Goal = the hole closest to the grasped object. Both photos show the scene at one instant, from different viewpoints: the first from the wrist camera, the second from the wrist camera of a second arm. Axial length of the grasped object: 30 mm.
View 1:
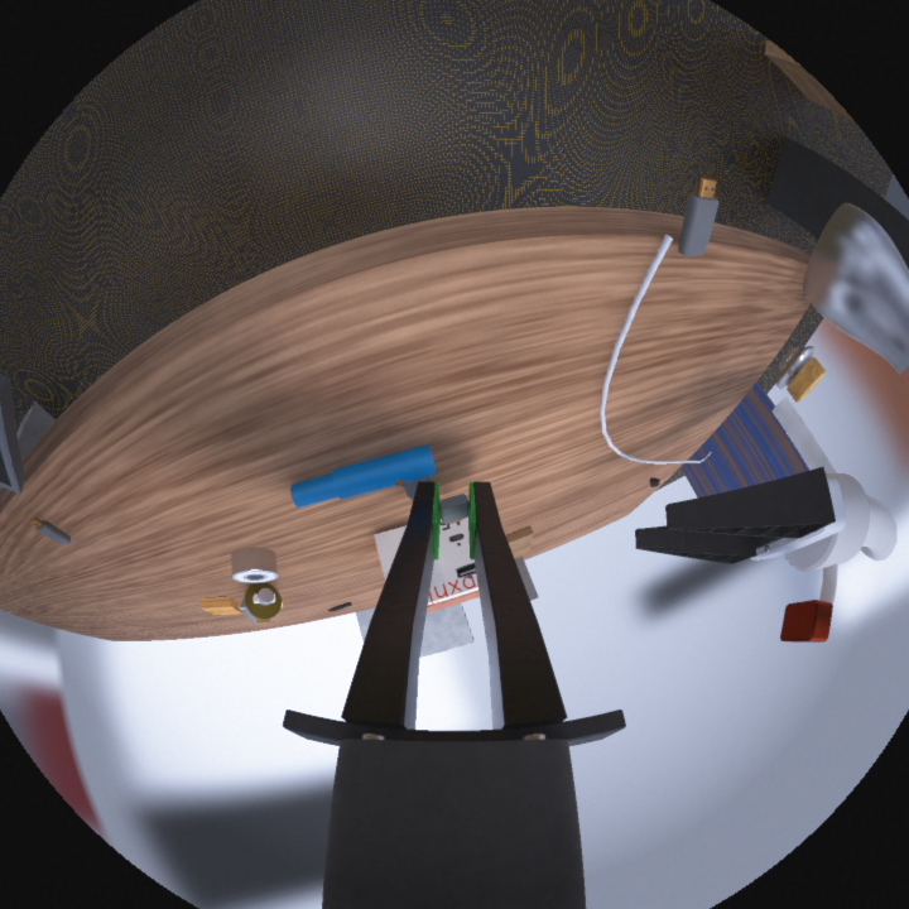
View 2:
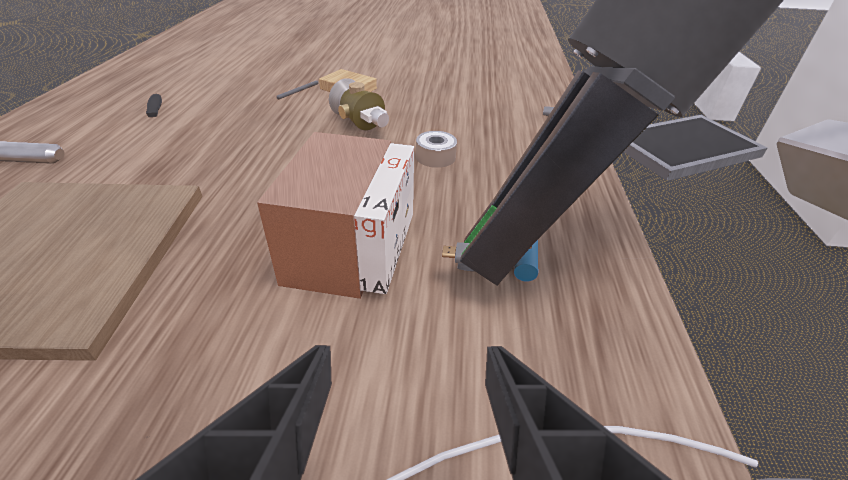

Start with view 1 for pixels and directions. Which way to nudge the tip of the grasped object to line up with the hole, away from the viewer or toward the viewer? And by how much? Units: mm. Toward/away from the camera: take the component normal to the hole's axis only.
toward, 2 mm

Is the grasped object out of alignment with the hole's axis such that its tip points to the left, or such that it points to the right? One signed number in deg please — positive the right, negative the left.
1

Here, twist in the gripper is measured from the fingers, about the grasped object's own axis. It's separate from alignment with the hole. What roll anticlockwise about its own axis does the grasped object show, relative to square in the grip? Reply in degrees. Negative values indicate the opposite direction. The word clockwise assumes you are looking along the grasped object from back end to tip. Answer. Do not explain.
16
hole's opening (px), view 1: (456, 537)
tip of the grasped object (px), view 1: (455, 520)
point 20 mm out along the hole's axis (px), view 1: (456, 527)
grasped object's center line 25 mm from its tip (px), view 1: (453, 504)
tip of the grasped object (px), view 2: (442, 251)
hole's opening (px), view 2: (396, 241)
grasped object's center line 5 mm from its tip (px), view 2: (452, 252)
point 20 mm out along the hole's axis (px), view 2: (433, 247)
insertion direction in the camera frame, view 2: [-0.98, -0.14, 0.12]
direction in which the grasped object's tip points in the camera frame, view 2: [-0.99, -0.08, 0.11]
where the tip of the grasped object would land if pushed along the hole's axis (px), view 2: (396, 244)
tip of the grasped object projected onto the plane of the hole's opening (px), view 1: (455, 534)
